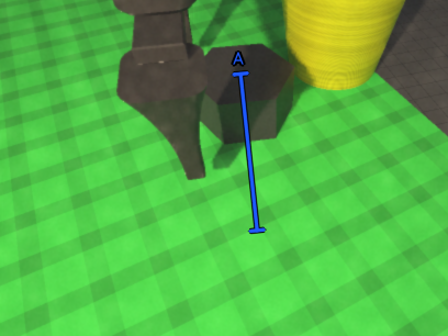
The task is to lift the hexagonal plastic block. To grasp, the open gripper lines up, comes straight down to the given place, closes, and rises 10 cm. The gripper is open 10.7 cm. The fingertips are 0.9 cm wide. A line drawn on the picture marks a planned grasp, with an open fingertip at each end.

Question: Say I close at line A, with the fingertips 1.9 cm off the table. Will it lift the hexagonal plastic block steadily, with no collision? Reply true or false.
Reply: false
